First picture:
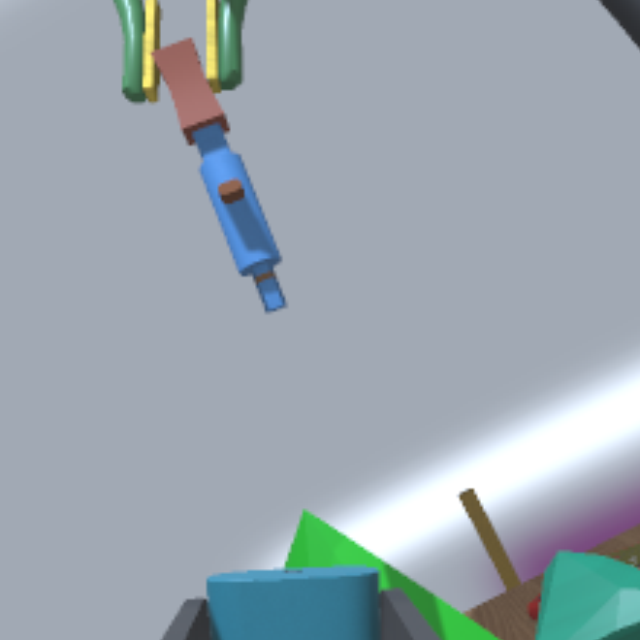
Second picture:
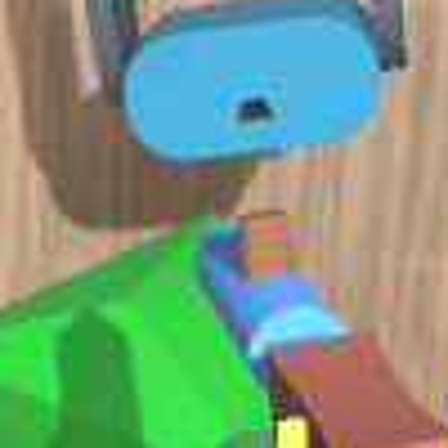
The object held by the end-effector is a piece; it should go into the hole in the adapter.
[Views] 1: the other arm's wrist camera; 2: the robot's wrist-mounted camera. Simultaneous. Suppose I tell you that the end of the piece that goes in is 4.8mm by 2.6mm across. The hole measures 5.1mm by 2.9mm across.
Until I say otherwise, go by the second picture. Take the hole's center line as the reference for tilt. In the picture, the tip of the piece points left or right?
left
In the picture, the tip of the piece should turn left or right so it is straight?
right
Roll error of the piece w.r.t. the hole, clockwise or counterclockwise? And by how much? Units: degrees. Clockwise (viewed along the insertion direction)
Can't tell exactly from this view: probably between 25° clockwise and 8° counterclockwise. I'd look again from closer, or from another side.
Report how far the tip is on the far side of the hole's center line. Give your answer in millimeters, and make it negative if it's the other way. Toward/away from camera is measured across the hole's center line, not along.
-3
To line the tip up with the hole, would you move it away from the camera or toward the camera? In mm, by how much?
away, 3 mm
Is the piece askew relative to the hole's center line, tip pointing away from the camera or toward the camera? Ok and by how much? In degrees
away, 8°
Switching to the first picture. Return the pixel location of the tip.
(276, 308)
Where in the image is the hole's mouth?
(292, 571)
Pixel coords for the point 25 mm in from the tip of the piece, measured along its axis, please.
(237, 208)
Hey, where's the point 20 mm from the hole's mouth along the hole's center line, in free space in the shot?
(287, 478)
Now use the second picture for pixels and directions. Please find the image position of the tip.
(218, 234)
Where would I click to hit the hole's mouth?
(254, 110)
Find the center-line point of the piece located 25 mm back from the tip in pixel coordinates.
(268, 308)
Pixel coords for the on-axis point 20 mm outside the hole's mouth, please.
(243, 155)
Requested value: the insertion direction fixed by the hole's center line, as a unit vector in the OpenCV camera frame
[0.02, -0.31, 0.95]
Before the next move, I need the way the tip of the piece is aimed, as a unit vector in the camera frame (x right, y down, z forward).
[-0.27, -0.24, 0.93]
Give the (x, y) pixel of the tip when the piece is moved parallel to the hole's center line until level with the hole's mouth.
(255, 89)
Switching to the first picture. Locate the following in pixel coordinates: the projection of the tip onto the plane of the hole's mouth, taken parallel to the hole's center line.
(289, 573)
